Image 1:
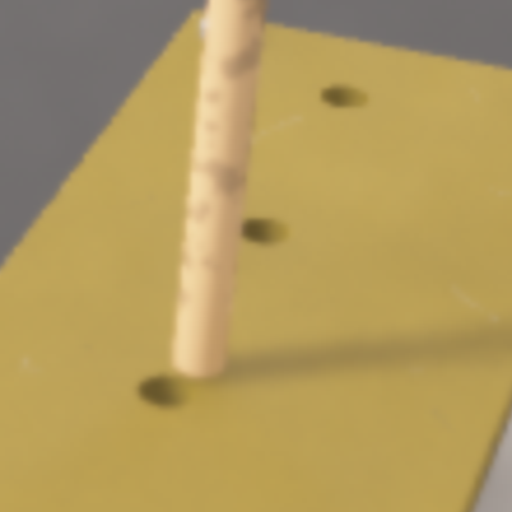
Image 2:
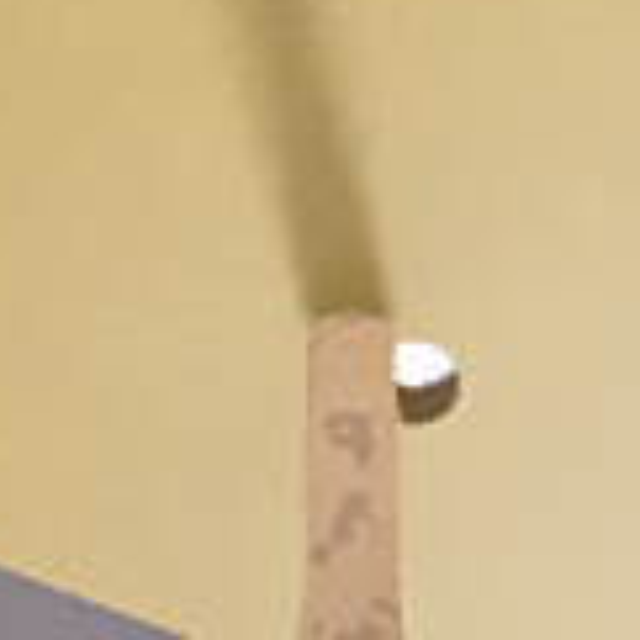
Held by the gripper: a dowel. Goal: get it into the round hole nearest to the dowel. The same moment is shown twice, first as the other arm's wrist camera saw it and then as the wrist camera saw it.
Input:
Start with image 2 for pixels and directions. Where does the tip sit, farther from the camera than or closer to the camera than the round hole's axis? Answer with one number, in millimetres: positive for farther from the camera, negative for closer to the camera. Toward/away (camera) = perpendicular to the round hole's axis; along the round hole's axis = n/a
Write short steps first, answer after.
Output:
Image 2: tip at [352, 347], round hole at [411, 385]
Image 1: tip at [199, 361], round hole at [166, 391]
Let g be the gap along the axis, d the offset away from image 2's camera, and s the offset to the right in image 2
s ≈ -3.3 mm
In image 2 it looks -1.7 mm out along the axis: 0.64 g + 0.76 d + 0.01 s = -1.7
In image 1 it looks 2.9 mm out along the axis: 0.85 g - 0.07 d - 0.52 s = 2.9
Solving: g = 1.1 mm, d = -3.1 mm
Answer: -3.1
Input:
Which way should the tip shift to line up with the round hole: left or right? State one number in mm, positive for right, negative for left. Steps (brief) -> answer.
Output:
Tip at [352, 347], round hole at [411, 385]
Gap along the axis ≈ 1.1 mm
Pushed straight in, it lands at [352, 333]
Its miss has a component of 61.1 px left
Scale that way ≈ 18.52 px/mm
Offset = 61.1 / 18.52 = 3.3 mm
Answer: 3.3
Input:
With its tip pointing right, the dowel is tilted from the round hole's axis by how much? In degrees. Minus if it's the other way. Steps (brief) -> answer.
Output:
Tip at [352, 347]
10 mm back along its center line: [351, 486]
If it were straight, that would be at [343, 484]
The difference has a component of 8.1 px right
At about 20.18 px/mm, that's 8.1 / 20.18 = 0.4 mm
Its back end leans asin(0.4 / 10) = 2° that way, so its tip points left
Answer: -2
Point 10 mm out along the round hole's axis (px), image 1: [176, 293]
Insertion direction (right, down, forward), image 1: [-0.03, 0.74, 0.67]
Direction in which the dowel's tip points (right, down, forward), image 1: [-0.03, 0.71, 0.70]
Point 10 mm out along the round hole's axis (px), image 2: [408, 523]
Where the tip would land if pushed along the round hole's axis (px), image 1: [198, 372]
